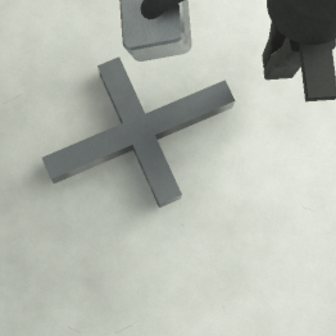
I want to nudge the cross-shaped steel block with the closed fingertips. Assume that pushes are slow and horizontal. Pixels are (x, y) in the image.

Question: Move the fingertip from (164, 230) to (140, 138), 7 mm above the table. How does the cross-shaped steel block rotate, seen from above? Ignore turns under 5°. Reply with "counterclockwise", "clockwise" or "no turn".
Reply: no turn
